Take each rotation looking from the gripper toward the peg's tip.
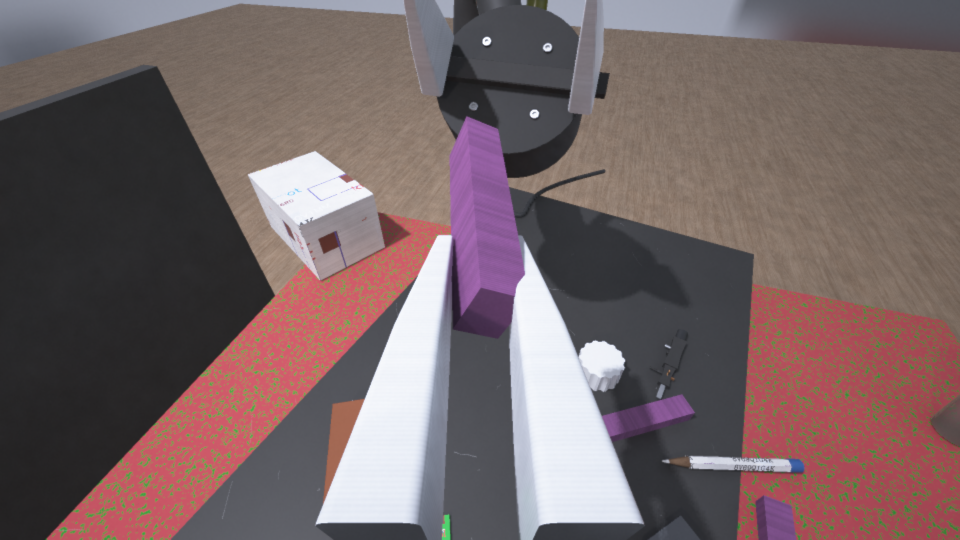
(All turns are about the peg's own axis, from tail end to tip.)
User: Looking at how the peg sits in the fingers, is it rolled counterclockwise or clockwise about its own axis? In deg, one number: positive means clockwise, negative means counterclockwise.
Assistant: +24.3
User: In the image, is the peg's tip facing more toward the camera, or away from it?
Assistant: away
